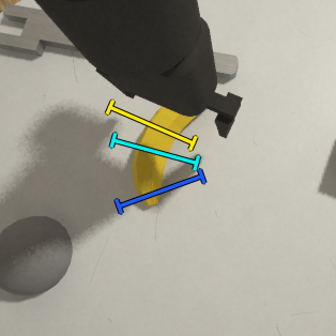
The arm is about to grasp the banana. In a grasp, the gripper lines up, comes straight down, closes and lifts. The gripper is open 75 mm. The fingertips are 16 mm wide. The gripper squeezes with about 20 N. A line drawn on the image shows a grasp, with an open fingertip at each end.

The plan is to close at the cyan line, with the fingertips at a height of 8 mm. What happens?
It's held firmly, and lifts cleanly.
